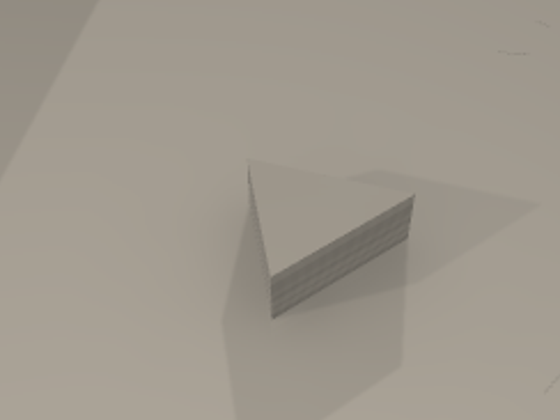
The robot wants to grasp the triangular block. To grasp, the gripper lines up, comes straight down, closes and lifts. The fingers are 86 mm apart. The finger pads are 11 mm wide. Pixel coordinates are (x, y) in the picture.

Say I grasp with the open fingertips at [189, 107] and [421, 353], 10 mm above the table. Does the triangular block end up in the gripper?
Yes
